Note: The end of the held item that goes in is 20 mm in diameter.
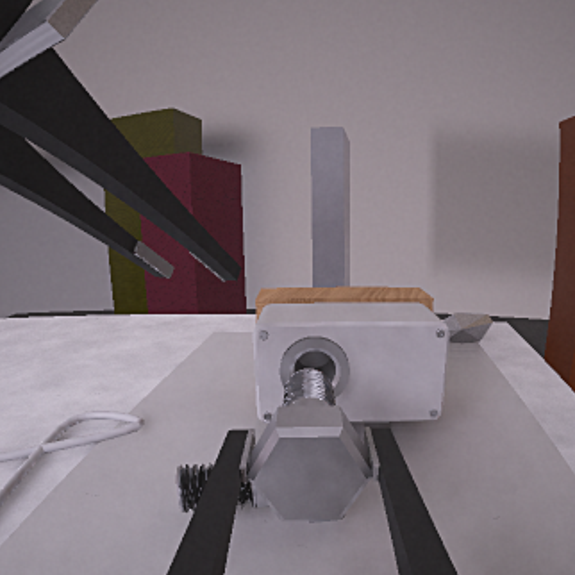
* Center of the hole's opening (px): (314, 372)
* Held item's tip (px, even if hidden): (308, 390)
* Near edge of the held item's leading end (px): (308, 369)
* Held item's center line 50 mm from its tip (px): (309, 452)
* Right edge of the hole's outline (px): (336, 371)
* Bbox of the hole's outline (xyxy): [293, 352, 336, 391]
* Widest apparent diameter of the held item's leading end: 45 px
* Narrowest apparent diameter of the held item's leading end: 41 px
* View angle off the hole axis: 20 deg
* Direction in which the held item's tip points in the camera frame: [0.00, -0.36, 0.93]
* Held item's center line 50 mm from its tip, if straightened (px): (309, 452)
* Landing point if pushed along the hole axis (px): (308, 361)
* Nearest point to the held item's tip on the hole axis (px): (316, 402)
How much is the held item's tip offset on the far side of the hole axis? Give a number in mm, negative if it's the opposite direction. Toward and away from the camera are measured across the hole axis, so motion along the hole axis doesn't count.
-5.5
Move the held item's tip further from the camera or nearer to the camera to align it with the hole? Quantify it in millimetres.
Further, 5.5 mm
